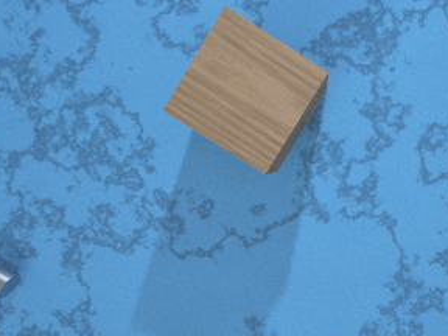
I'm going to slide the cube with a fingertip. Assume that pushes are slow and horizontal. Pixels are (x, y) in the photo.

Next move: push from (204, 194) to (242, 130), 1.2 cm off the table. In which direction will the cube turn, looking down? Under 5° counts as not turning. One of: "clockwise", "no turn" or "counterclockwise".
no turn
